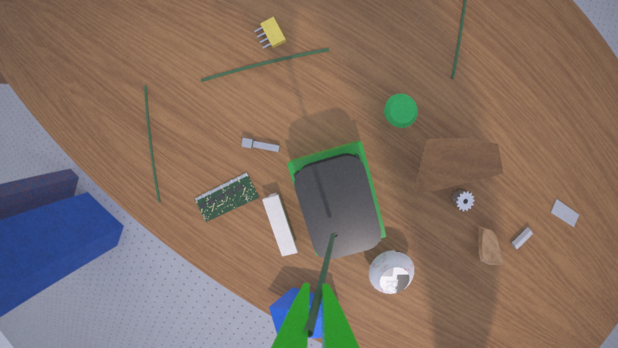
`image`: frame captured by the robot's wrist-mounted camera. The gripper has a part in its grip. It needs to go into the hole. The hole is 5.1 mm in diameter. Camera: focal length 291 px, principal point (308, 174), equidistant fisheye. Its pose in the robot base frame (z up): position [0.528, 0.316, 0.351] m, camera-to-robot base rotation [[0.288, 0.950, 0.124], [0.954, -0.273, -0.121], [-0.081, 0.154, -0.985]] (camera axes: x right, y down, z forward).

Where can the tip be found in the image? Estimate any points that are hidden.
(332, 235)
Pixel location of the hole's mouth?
(335, 234)
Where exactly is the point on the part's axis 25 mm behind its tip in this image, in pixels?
(331, 242)
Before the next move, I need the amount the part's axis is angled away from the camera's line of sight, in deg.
14.6
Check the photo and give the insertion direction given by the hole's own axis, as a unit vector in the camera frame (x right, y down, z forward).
[0.08, -0.15, 0.98]
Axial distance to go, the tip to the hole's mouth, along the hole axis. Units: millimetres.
Can't tell exactly at this size: probably 2 to 31 mm. A closer look would help.
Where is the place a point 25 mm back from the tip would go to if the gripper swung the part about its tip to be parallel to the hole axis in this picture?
(332, 245)
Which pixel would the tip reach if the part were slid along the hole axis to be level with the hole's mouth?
(332, 228)
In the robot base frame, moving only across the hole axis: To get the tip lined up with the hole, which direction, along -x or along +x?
+x
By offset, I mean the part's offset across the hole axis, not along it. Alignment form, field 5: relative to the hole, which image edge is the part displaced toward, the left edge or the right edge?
Left edge
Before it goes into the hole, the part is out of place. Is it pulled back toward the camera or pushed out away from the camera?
Pulled back
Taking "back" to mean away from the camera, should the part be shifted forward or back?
back
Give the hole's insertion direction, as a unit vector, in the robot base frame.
[0.00, 0.00, -1.00]
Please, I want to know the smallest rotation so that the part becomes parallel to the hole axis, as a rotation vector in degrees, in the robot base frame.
[-1, 7, 0]
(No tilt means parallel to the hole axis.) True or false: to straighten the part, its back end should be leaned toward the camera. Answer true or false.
false
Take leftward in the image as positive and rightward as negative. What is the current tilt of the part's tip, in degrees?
-3.1°
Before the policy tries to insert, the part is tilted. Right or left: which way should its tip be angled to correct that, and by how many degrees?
Left, 3.1 degrees
